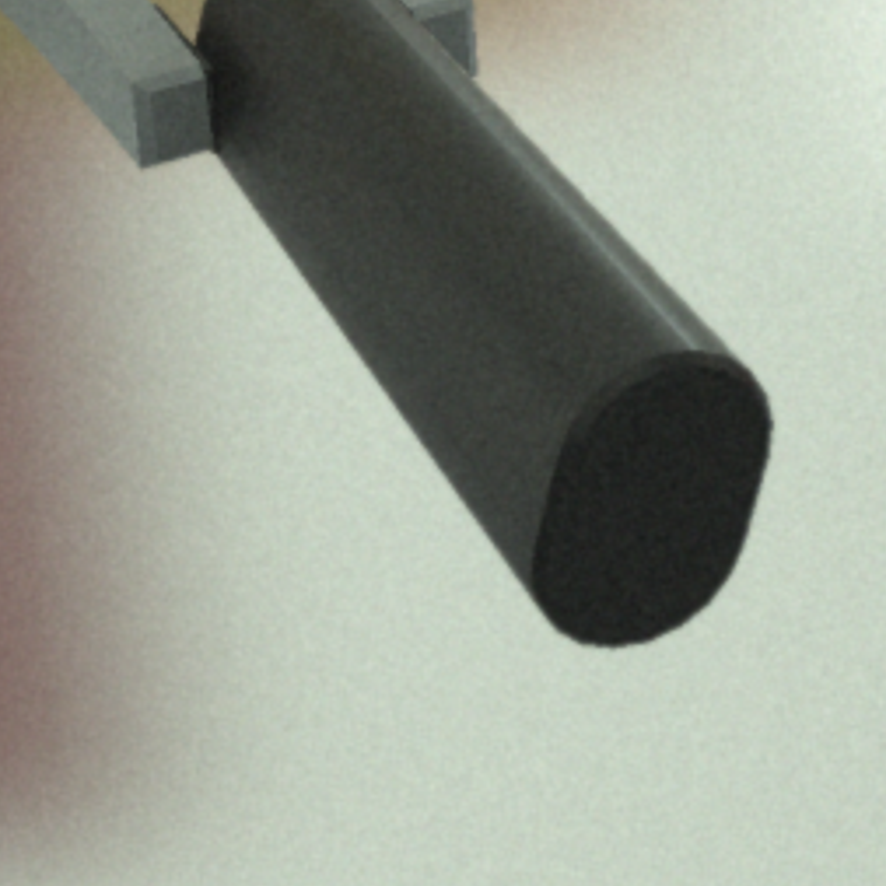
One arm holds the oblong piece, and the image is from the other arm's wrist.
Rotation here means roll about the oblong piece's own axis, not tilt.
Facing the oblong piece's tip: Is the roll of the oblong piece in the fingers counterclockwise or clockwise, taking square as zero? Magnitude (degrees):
18° clockwise
